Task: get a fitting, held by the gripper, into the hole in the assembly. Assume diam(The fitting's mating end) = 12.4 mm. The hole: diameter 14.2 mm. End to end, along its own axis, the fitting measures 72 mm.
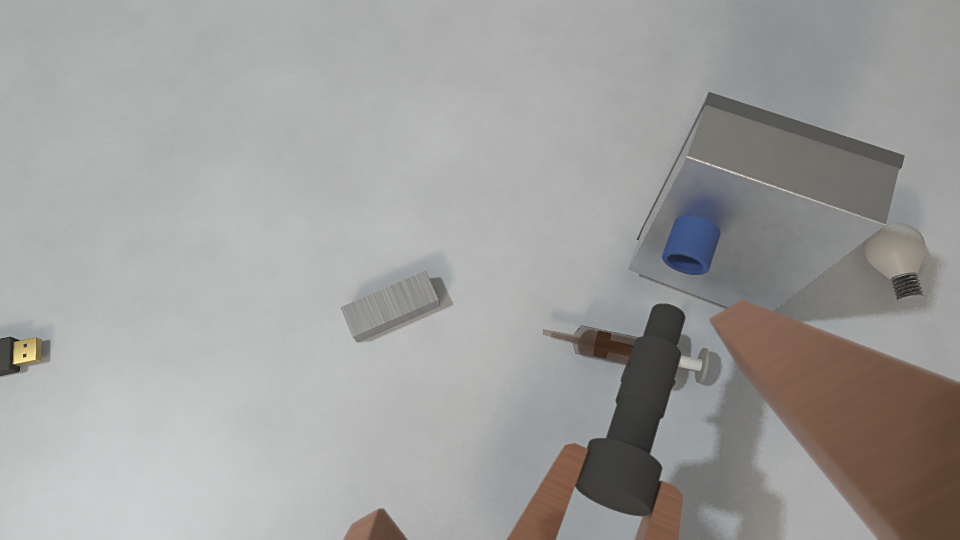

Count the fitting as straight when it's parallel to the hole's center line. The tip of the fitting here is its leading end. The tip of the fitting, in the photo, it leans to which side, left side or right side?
left

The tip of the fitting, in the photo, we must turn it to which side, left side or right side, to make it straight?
right

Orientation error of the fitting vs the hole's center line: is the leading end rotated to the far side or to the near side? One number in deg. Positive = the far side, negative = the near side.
11

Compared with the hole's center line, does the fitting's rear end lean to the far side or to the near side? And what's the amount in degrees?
11° to the near side

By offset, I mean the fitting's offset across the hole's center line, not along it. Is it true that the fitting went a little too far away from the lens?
No

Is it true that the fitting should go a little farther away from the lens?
Yes

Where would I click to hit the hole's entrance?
(684, 263)

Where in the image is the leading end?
(668, 312)

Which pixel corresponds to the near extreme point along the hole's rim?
(687, 256)

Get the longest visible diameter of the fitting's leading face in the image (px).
33

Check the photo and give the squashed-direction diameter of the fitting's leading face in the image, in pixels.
17

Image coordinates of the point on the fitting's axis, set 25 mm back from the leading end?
(650, 370)

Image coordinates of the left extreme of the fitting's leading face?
(652, 307)

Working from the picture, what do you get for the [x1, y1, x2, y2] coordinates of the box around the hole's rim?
[667, 254, 702, 272]

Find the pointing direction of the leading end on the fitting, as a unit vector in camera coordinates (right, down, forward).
[0.39, -0.78, 0.49]

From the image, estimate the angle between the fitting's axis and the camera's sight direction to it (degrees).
59

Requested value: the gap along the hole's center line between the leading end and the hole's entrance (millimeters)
28.0

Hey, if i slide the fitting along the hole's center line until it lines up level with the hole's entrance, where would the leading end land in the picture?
(690, 247)

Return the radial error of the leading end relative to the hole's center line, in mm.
15.4
